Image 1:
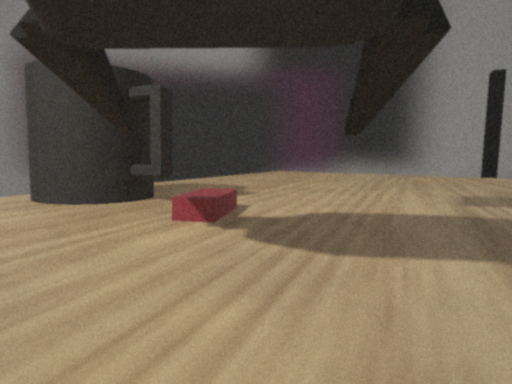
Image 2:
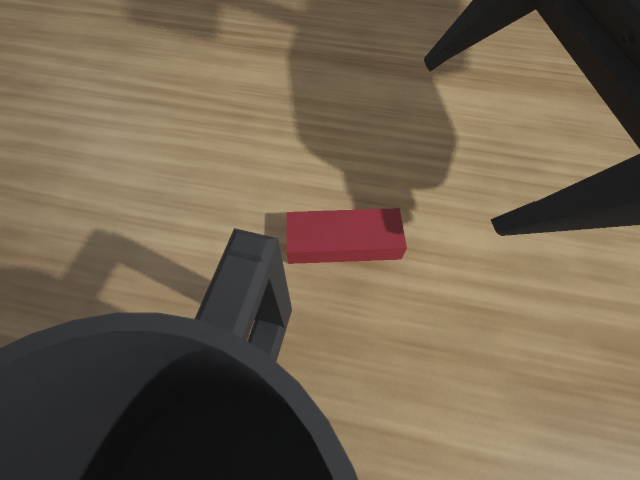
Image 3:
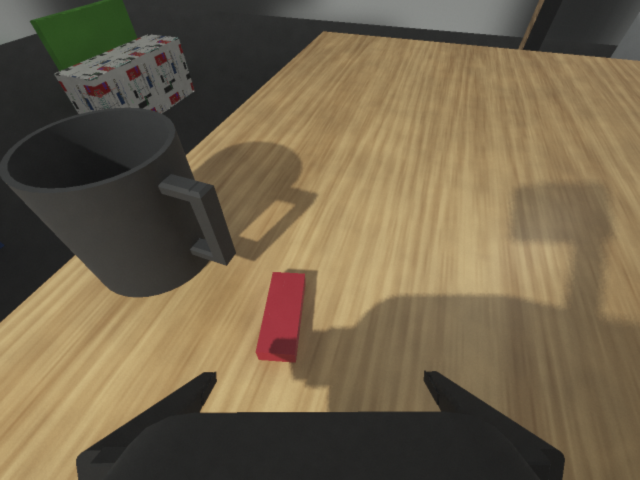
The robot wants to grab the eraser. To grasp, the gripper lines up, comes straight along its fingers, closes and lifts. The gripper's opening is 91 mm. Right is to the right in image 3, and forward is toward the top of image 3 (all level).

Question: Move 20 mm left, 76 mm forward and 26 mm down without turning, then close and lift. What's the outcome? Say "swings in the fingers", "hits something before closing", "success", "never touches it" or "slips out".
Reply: never touches it

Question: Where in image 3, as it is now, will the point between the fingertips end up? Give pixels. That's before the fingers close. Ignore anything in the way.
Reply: (289, 270)

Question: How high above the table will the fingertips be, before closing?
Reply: 19 mm
